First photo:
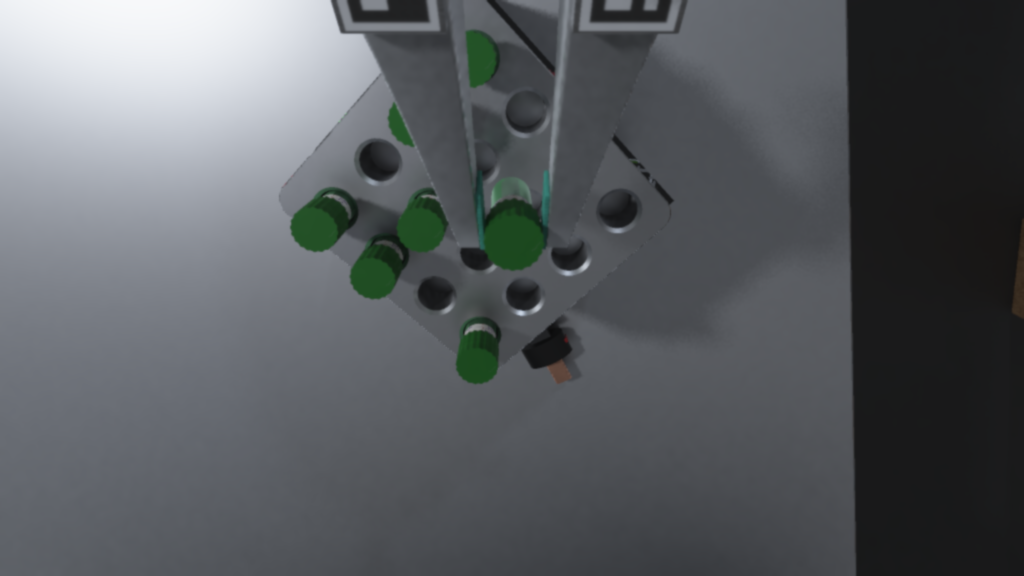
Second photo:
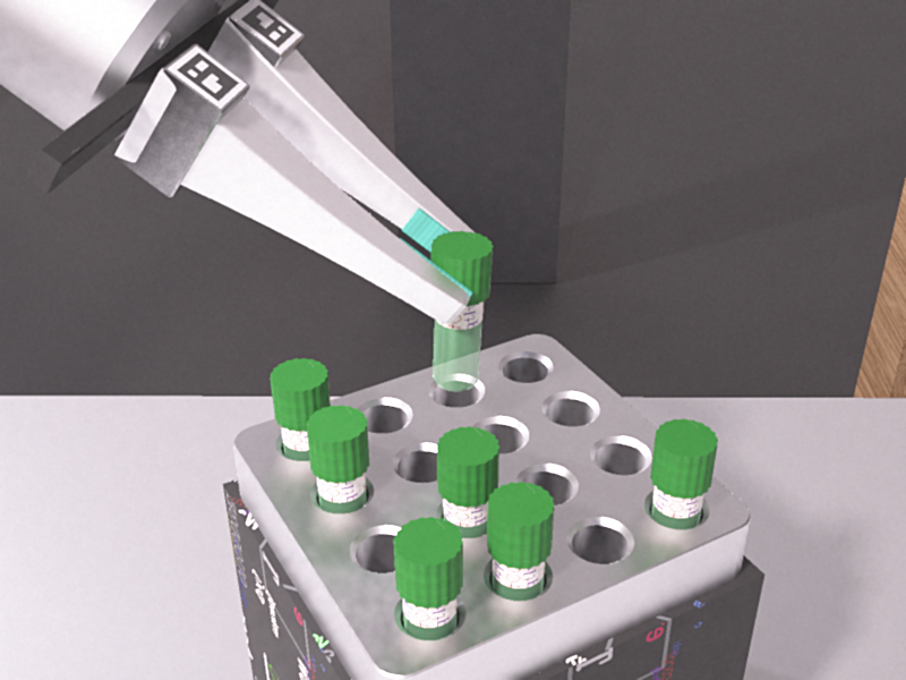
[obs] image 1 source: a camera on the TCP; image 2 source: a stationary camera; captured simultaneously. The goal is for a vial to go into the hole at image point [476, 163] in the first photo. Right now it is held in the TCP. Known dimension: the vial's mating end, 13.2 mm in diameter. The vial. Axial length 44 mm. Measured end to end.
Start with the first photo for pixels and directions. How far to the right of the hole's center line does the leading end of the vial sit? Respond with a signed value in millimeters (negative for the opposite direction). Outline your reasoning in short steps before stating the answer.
Tip at (511, 195), hole at (476, 163)
Gap along the axis ≈ 22.0 mm
Pushed straight in, it lands at (511, 180)
Its miss has a component of 34.2 px to the right
Scale that way ≈ 2.66 px/mm
Offset = 34.2 / 2.66 = 12.9 mm
So: 12.9
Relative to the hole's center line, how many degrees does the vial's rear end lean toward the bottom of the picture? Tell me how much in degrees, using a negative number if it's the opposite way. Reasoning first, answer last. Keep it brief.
Tip at (511, 195)
30 mm back along its center line: (512, 225)
If it were straight, that would be at (510, 221)
The difference has a component of 4.1 px toward the bottom of the picture
At about 3.27 px/mm, that's 4.1 / 3.27 = 1.3 mm
Its rear end leans asin(1.3 / 30) = 2° that way, so its tip points toward the top of the picture
So: 2
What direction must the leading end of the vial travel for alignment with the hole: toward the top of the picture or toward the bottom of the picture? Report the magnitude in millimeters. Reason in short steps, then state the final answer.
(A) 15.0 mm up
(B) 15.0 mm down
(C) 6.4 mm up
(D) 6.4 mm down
Tip at (511, 195), hole at (476, 163)
Gap along the axis ≈ 22.0 mm
Pushed straight in, it lands at (511, 180)
Its miss has a component of 16.9 px toward the bottom of the picture
Scale that way ≈ 2.64 px/mm
Offset = 16.9 / 2.64 = 6.4 mm
So: C
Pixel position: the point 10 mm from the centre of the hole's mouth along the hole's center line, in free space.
(474, 168)
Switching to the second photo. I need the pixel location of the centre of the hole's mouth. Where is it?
(423, 462)
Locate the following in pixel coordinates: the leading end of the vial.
(455, 379)
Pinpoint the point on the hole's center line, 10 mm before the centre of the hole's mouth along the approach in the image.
(422, 435)
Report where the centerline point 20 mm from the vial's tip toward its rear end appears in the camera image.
(458, 320)
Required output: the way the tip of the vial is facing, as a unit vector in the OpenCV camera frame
[-0.04, 0.83, 0.55]
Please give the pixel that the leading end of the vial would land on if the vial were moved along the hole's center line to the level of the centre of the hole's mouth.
(455, 439)
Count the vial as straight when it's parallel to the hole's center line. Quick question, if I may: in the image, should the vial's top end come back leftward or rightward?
It should come back 3° leftward.
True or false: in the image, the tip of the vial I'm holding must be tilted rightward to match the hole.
True
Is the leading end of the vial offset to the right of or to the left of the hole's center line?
right
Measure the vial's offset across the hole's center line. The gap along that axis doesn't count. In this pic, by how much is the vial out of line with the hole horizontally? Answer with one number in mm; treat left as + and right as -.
-9.7 mm
